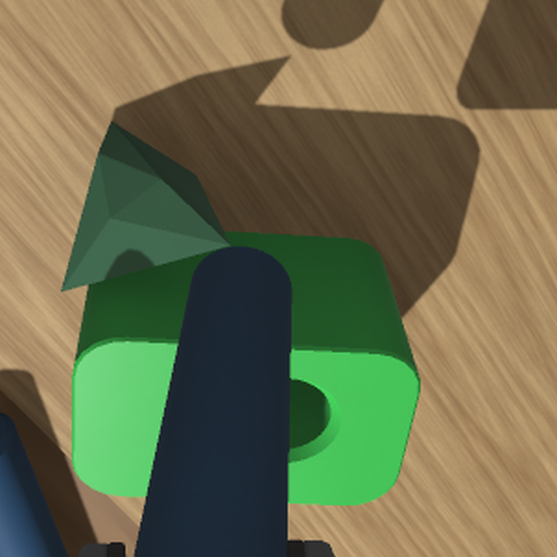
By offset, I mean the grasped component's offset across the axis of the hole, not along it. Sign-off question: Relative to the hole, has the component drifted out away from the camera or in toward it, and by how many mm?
In toward the camera, 41 mm
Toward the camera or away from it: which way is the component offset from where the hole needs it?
Toward
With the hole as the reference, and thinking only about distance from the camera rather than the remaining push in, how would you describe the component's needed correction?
Further from the camera
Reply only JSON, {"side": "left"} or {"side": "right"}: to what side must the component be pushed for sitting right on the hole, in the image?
{"side": "right"}
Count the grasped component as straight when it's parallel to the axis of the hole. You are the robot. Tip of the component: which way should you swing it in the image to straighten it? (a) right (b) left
b
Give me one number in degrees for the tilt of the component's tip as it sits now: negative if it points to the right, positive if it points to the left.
-6°
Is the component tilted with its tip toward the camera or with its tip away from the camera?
It's tilted 5° with its tip away from the camera.
